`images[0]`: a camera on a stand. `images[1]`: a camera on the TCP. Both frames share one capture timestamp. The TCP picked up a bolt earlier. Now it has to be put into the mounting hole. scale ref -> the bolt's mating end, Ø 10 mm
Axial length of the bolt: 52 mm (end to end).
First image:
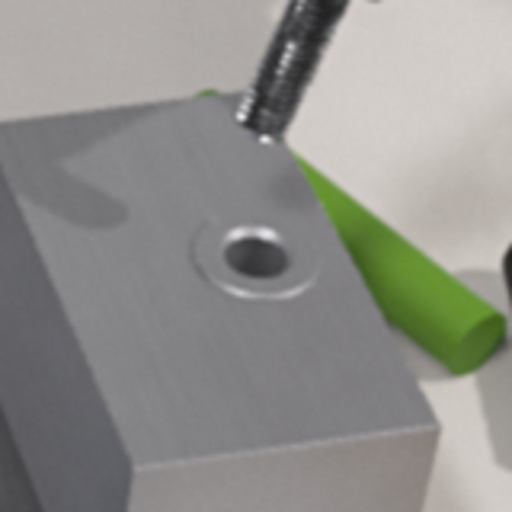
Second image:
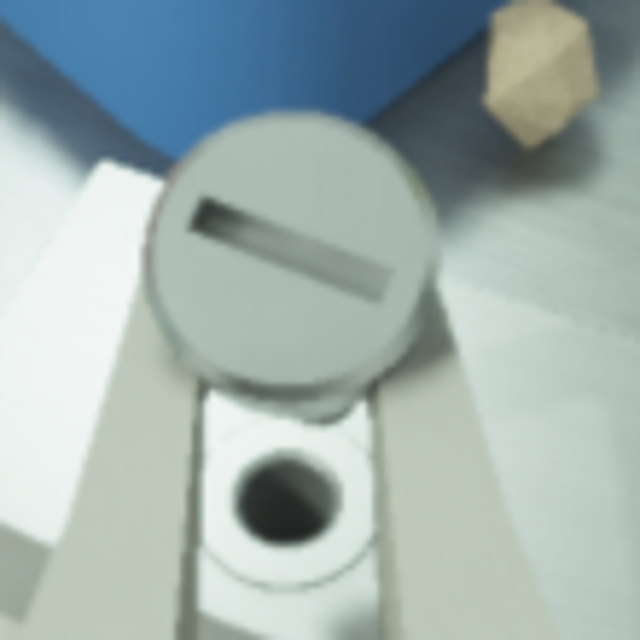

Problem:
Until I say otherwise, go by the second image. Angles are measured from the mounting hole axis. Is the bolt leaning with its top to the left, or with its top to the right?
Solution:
Top to the left

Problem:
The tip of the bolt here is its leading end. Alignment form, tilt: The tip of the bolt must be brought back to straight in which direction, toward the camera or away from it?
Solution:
The tip must be brought back 20° toward the camera.

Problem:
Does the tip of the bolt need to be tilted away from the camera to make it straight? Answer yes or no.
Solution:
no

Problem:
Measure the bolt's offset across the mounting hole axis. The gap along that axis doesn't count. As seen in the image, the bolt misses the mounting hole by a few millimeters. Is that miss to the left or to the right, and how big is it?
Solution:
To the right, 4 mm

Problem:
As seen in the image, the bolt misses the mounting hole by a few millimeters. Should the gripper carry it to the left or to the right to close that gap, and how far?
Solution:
To the left, 4 mm

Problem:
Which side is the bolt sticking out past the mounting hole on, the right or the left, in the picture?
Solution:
right
